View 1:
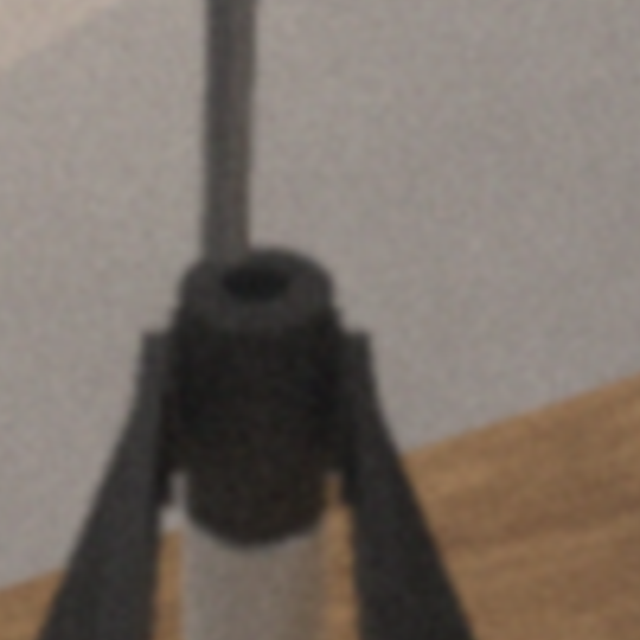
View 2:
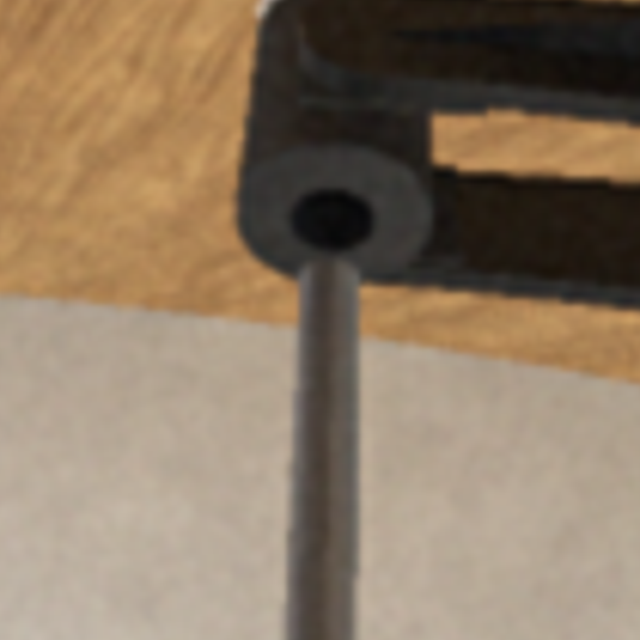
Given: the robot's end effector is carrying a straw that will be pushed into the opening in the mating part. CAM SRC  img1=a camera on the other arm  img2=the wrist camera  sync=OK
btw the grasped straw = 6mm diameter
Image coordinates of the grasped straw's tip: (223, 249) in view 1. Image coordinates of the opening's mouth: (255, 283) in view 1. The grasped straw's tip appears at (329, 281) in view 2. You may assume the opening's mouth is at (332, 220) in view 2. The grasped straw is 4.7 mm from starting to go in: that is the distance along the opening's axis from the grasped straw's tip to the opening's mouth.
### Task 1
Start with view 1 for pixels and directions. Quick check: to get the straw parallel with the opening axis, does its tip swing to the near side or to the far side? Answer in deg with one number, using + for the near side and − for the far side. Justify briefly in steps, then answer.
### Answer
Tip at (223, 249)
30 mm back along its center line: (231, 21)
If it were straight, that would be at (221, 19)
The difference has a component of 2.2 px to the near side
At about 3.14 px/mm, that's 2.2 / 3.14 = 0.7 mm
Its tail end leans asin(0.7 / 30) = 1° that way, so its tip points to the far side
Answer: 1
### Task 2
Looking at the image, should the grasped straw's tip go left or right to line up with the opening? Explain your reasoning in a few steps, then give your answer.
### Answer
Tip at (223, 249), opening at (255, 283)
Gap along the axis ≈ 4.7 mm
Pushed straight in, it lands at (224, 283)
Its miss has a component of 32.0 px left
Scale that way ≈ 8.14 px/mm
Offset = 32.0 / 8.14 = 3.9 mm
Answer: right
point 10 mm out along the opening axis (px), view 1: (255, 210)
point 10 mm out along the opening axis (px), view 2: (328, 289)
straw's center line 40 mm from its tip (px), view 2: (321, 602)
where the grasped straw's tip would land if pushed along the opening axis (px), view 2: (331, 249)
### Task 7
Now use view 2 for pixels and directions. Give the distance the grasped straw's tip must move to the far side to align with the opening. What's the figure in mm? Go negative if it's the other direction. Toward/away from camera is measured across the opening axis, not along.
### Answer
-3.9
